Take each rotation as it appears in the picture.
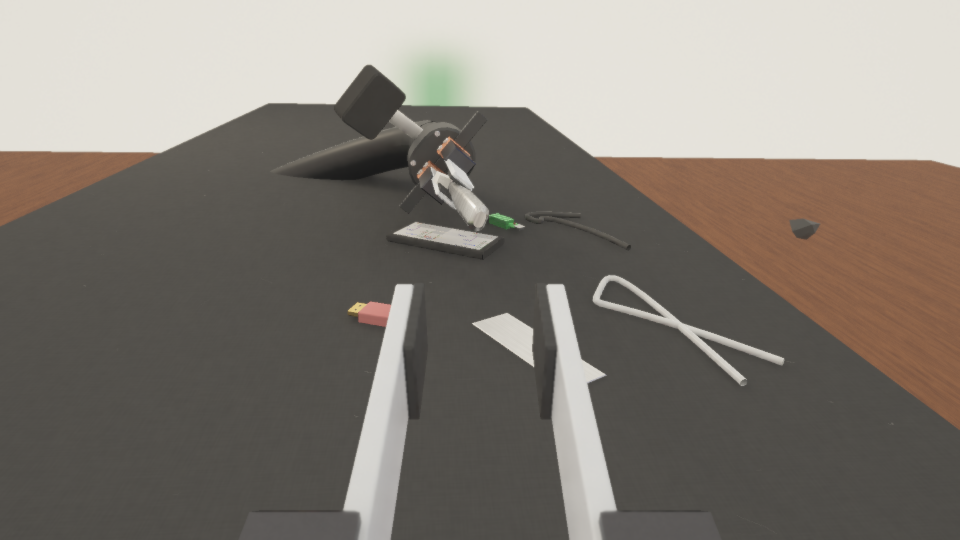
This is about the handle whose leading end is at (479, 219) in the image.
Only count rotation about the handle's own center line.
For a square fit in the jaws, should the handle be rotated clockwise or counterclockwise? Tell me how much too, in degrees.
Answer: Clockwise, 17.5°
